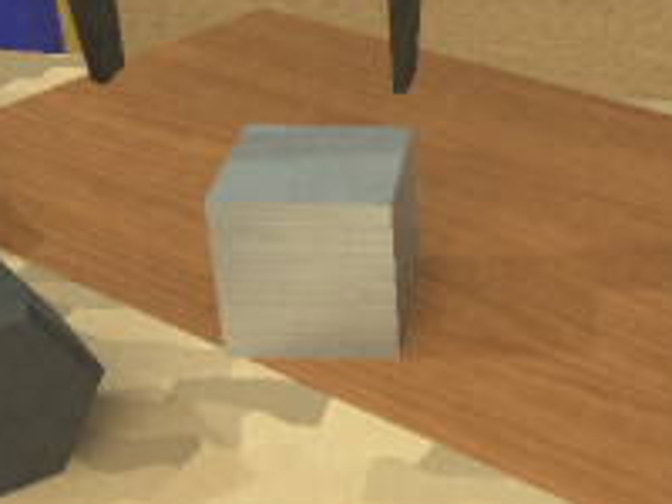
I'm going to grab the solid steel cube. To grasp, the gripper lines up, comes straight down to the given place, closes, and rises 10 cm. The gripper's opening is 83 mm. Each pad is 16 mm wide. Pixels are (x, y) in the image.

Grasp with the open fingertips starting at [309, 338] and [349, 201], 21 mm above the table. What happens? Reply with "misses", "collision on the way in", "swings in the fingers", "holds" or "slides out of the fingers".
holds
